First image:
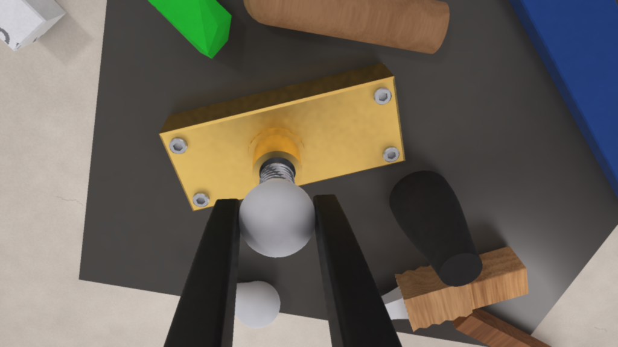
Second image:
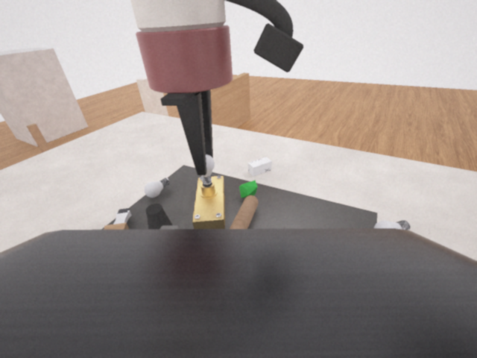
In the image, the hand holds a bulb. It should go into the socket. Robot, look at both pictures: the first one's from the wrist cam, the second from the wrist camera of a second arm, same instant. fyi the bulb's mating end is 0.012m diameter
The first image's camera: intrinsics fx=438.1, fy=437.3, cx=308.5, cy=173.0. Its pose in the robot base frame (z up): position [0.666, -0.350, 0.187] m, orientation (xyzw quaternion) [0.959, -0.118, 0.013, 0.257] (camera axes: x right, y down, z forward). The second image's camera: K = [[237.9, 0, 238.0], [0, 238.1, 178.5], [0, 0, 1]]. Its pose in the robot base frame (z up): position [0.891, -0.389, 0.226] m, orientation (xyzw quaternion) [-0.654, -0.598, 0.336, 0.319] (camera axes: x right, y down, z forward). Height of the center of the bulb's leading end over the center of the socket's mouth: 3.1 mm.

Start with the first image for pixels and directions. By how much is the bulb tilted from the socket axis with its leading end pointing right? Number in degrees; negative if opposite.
1
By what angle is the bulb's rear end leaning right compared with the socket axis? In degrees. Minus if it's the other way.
-1
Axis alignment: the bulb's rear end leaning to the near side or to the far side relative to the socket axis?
near side
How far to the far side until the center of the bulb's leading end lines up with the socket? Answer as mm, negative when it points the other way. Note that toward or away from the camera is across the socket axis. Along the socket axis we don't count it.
-0.1
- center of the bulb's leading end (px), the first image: (277, 177)
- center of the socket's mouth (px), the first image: (277, 173)
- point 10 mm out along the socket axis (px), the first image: (278, 188)
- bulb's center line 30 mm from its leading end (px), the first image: (277, 226)
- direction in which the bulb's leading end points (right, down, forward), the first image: [-0.07, -0.44, 0.89]
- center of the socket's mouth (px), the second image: (207, 184)
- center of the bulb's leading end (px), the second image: (207, 182)
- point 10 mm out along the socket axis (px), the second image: (206, 177)
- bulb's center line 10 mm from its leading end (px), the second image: (206, 175)
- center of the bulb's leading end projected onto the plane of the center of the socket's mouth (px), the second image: (207, 184)
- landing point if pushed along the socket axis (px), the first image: (276, 173)
